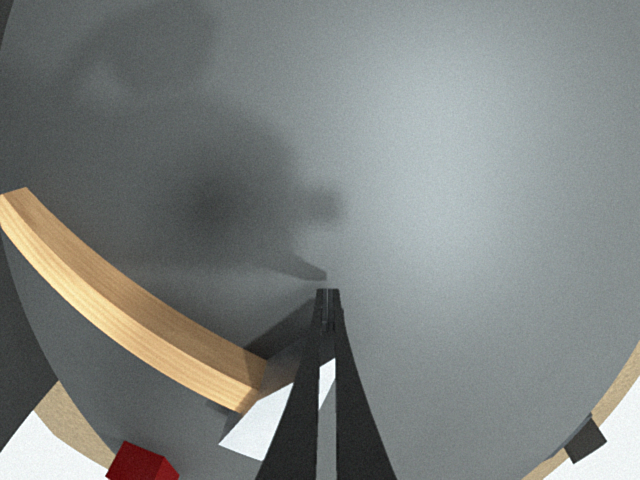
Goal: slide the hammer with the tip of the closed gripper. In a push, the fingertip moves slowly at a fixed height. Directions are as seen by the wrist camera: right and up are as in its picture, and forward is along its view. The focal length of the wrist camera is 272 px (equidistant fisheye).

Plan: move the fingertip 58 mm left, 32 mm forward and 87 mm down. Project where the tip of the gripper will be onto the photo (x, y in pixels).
(234, 410)

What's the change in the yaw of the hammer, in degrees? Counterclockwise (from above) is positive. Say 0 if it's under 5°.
20

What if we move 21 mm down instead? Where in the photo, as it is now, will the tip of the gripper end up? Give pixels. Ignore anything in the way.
(328, 339)

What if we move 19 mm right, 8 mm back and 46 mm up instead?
(375, 179)
